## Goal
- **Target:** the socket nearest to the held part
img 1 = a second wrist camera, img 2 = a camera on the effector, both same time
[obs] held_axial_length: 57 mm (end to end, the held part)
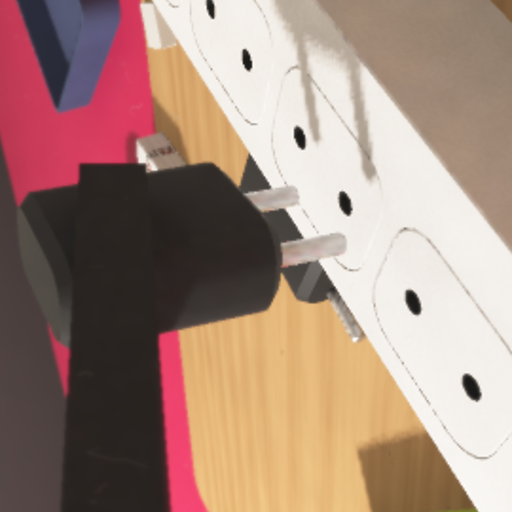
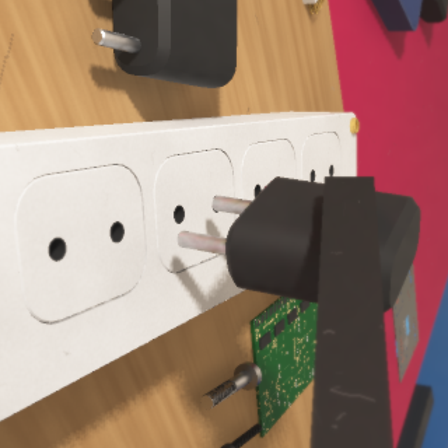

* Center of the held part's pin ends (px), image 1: (318, 218)
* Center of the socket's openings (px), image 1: (321, 169)
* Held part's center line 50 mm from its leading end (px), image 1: (73, 265)
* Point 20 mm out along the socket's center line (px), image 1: (233, 197)
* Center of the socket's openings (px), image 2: (198, 208)
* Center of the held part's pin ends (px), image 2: (198, 219)
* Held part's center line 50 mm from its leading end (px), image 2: (379, 251)
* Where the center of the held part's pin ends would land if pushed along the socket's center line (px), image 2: (175, 217)
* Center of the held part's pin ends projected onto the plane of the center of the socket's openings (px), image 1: (350, 207)
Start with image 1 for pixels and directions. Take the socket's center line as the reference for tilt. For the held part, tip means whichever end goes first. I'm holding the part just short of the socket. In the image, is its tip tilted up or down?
Down
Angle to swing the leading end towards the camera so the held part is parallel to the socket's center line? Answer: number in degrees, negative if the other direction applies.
+2
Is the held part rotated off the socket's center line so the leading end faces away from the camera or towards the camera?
Away
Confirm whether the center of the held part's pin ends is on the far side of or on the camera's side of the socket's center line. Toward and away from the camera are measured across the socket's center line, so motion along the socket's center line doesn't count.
Camera's side
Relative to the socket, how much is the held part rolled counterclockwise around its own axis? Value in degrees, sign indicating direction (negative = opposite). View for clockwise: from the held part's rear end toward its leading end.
+20
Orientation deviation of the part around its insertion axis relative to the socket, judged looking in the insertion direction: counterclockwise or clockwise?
counterclockwise
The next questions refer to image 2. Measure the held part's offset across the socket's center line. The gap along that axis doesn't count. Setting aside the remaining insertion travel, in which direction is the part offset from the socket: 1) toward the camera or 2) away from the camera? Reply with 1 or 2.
1
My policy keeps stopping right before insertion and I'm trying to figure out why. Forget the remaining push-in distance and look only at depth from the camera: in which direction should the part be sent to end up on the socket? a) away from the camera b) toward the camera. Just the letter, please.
a
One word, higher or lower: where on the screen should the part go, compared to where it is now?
higher
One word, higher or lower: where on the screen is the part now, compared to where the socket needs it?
lower
